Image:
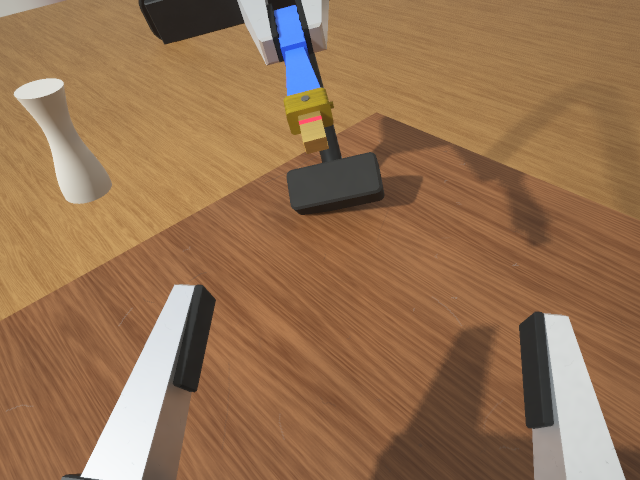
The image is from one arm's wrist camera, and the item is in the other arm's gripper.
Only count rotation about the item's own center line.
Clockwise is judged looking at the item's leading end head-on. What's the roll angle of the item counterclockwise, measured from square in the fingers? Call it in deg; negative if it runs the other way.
0
